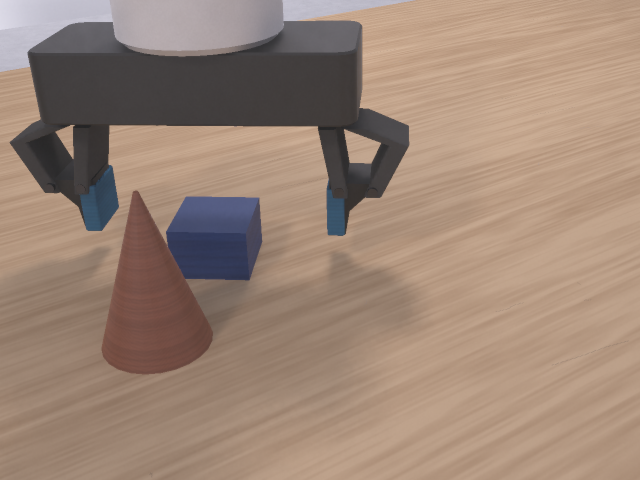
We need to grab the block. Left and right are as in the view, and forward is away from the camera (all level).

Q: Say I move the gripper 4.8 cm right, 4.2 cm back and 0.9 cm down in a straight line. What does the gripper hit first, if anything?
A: The block
